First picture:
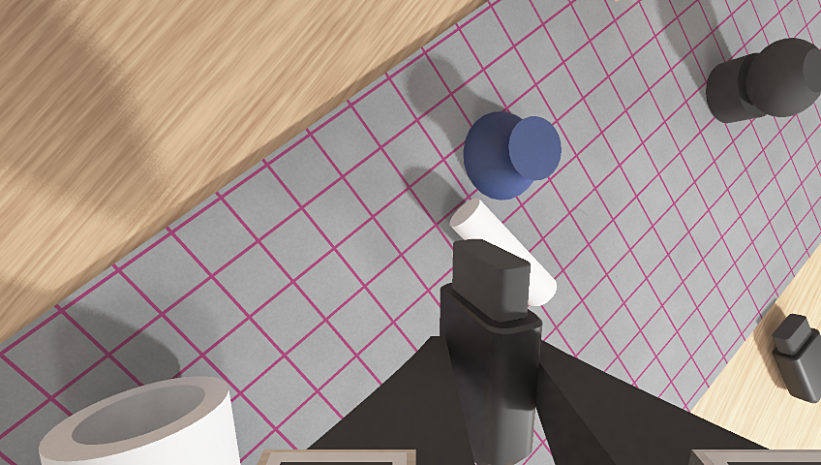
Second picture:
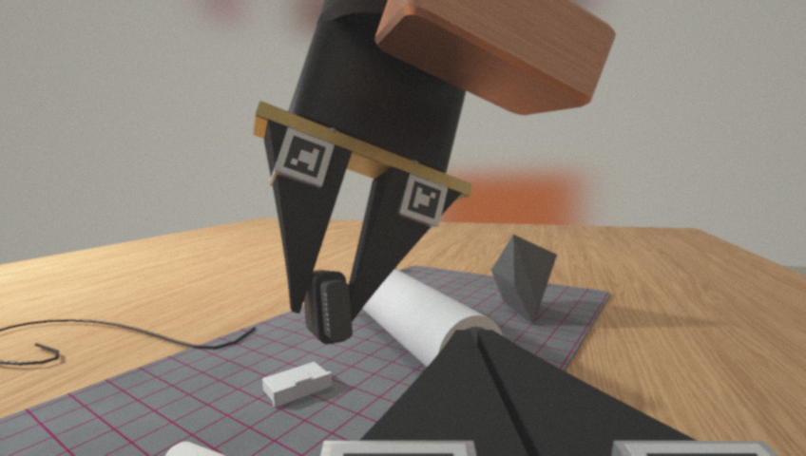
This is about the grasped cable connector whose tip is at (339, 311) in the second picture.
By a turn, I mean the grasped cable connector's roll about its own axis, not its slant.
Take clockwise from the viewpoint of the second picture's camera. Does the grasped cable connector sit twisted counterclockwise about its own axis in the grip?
yes

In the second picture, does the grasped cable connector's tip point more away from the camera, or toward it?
toward
